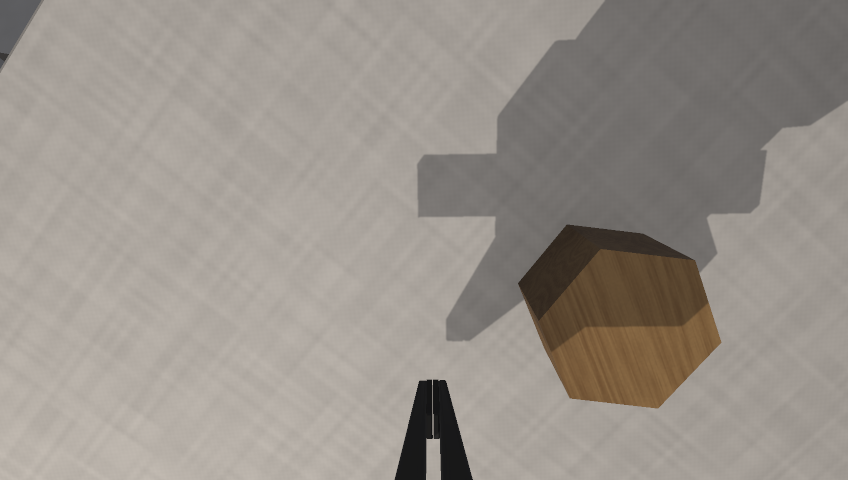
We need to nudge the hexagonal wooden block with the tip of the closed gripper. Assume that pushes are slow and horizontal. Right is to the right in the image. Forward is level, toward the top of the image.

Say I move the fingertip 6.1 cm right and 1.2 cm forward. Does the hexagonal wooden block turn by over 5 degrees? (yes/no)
yes
